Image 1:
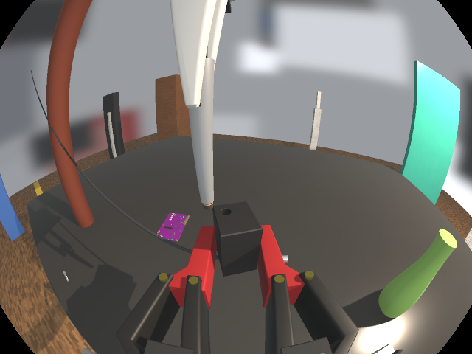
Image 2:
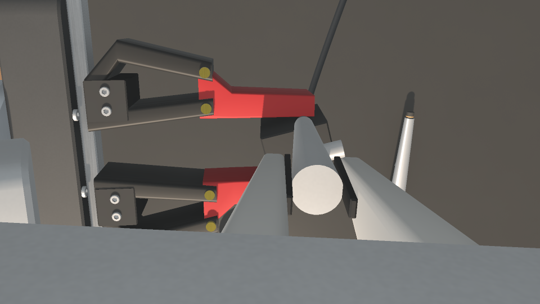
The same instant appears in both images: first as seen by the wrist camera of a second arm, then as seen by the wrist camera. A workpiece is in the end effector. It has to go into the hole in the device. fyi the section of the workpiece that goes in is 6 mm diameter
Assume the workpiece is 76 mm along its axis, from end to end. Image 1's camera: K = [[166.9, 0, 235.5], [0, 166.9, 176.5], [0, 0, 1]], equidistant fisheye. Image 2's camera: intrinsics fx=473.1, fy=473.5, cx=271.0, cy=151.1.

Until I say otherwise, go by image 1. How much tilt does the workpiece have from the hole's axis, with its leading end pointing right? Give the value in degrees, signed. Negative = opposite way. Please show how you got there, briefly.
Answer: Leading end at (208, 206)
50 mm back along its center line: (201, 116)
If it were straight, that would be at (202, 115)
The difference has a component of 1.2 px left
At about 2.17 px/mm, that's 1.2 / 2.17 = 0.6 mm
Its back end leans asin(0.6 / 50) = 1° that way, so its leading end points right
Final answer: 1
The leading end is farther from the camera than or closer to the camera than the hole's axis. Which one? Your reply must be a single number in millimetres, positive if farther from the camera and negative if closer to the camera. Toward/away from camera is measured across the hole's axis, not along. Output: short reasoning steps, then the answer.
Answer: Image 1: leading end at (208, 206), hole at (225, 211)
Image 2: leading end at (303, 123), hole at (311, 143)
Let g be the gap along the axis, d the offset away from image 1's camera, and s the offset to the right in image 1
s ≈ -10.3 mm
In image 1 it looks 2.9 mm out along the axis: 0.8 g + 0.6 d + 0.04 s = 2.9
In image 2 it looks -0.3 mm across the axis (right is positive): 0.97 d - 0.23 s = -0.3
Solving: g = 6.2 mm, d = -2.8 mm
Final answer: -2.8
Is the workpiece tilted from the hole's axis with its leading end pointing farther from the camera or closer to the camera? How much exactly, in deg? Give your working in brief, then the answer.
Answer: If it were straight, the workpiece would be seen about 55° from end-on
It's seen about 53° from end-on
Its back end leans 55 - 53 = 2° closer to the camera, so its leading end points farther from the camera
Final answer: 2° farther
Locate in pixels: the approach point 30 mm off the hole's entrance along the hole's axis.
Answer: (224, 165)
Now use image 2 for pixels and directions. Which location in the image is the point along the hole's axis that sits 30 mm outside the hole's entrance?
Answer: (319, 165)
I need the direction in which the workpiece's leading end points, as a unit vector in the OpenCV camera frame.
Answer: [0.02, -0.27, 0.96]
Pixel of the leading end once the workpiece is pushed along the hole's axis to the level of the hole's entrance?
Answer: (302, 119)
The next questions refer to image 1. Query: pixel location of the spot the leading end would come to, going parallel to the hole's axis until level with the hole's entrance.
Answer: (209, 215)
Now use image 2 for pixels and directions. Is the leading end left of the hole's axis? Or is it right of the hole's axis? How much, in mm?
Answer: 4.0 mm left
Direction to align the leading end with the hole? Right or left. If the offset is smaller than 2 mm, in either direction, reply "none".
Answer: Right
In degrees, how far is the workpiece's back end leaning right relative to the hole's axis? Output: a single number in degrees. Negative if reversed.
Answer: -2
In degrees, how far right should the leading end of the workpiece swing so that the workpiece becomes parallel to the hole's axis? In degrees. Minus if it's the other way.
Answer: -2
